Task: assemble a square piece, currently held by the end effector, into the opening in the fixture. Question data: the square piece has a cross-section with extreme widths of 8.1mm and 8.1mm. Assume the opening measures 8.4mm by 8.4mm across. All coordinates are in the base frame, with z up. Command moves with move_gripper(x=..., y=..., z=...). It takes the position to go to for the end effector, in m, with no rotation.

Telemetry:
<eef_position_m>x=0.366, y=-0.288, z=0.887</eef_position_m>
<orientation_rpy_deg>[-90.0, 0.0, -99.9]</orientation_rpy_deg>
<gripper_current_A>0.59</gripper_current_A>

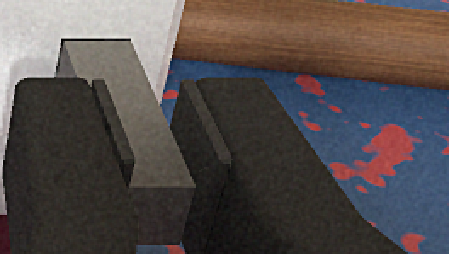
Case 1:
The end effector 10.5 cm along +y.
move_gripper(x=0.366, y=-0.183, z=0.887)
